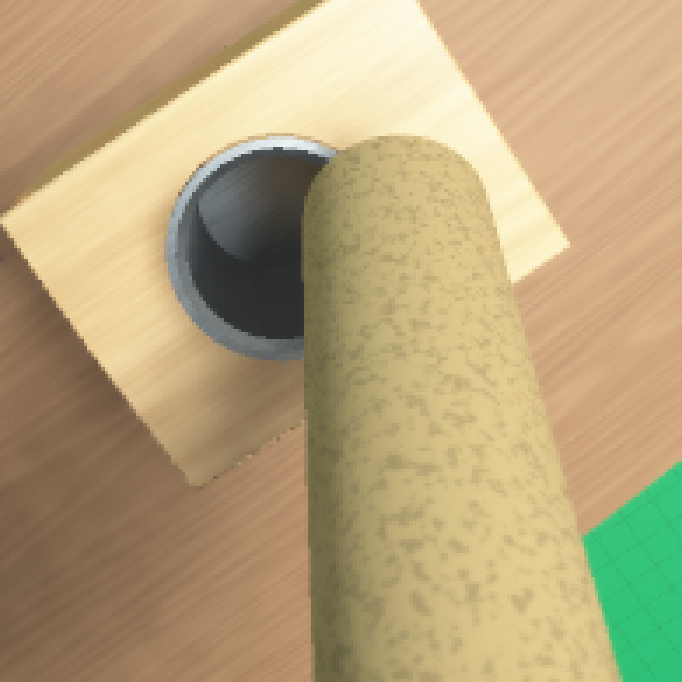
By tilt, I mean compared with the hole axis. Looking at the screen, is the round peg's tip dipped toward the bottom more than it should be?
No
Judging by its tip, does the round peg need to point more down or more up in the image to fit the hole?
down
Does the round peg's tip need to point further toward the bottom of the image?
Yes
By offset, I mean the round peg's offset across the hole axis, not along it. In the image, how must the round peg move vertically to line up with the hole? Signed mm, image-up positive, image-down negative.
-7.8 mm
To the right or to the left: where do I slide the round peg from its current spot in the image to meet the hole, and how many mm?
To the left, 19.1 mm
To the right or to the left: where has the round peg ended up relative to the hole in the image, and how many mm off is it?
To the right, 19.1 mm
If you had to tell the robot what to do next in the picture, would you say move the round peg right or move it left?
I'd say move it left.
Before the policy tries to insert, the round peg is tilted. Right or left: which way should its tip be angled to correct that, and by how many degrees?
Left, 3 degrees
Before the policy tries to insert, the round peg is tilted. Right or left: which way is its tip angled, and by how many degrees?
Right, 3 degrees
